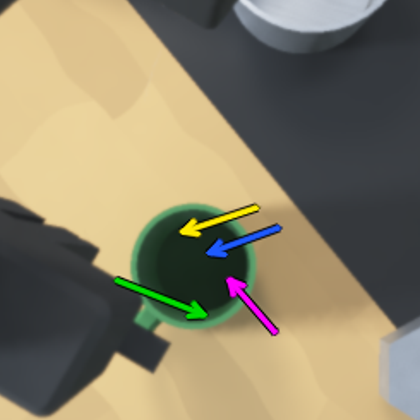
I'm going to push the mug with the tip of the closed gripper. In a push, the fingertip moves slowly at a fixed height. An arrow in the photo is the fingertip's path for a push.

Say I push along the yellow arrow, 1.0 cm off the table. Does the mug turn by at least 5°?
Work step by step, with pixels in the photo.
The push goes from (256, 207) to (183, 231).
In the photo, it goes mostly left.
The center of mass is at (192, 272).
The push's line passes above the center of mass.
Pushing left, above the center of mass, turns it counterclockwise.
Answer: Yes.
